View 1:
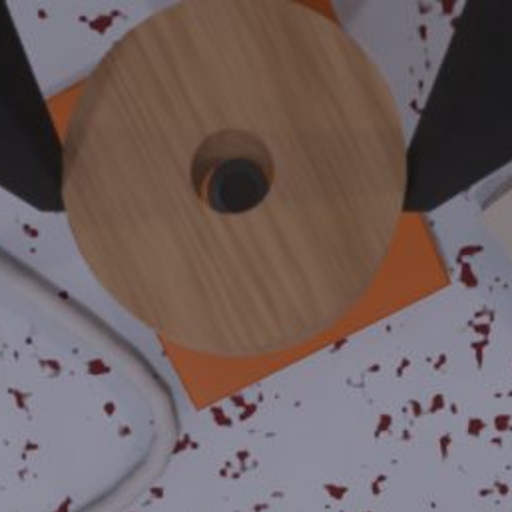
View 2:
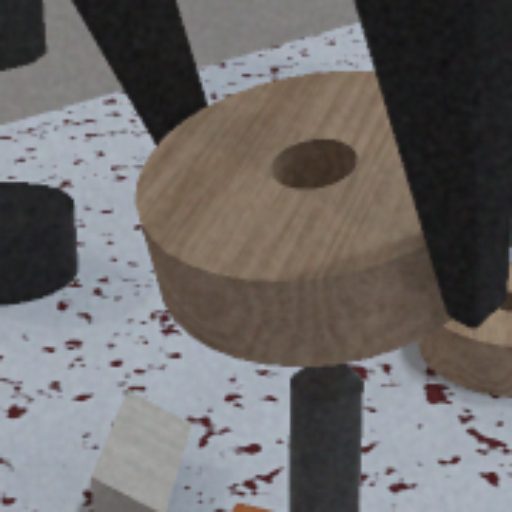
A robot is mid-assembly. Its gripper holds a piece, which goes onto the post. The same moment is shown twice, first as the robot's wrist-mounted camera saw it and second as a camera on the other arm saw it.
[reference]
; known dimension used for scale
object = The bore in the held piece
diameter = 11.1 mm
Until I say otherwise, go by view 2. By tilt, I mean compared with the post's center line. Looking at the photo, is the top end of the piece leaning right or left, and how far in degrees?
Left, 9°

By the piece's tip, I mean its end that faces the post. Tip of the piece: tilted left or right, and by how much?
Right by 9°

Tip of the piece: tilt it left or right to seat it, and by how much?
Left by 9°

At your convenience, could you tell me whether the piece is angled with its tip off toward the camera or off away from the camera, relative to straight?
Away

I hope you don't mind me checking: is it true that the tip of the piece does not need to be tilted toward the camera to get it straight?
No
